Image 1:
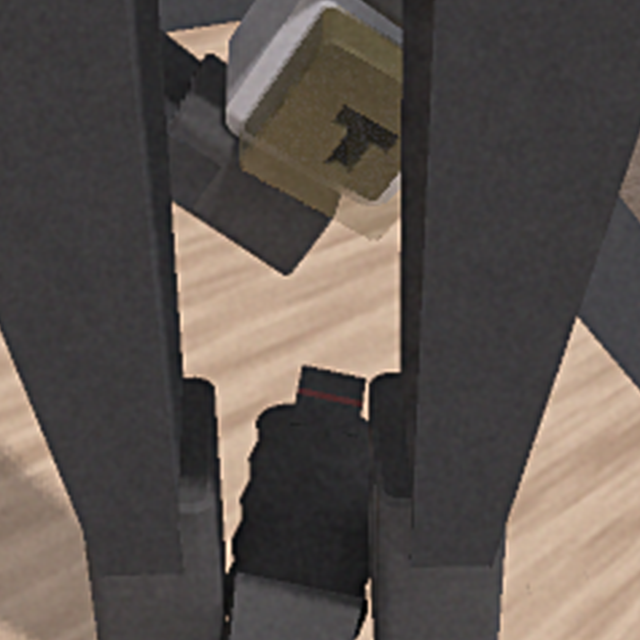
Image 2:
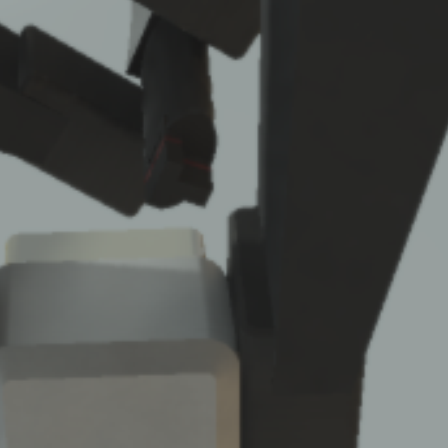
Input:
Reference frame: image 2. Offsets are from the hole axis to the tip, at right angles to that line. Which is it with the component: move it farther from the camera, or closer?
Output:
Move it closer to the camera, 2.3 mm.
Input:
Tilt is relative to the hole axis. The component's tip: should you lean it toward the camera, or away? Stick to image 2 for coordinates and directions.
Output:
toward
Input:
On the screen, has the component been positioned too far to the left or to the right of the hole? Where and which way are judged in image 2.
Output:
It has been positioned too far to the right.
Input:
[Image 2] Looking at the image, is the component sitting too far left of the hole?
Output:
No
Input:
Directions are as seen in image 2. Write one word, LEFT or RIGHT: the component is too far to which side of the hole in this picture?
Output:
RIGHT
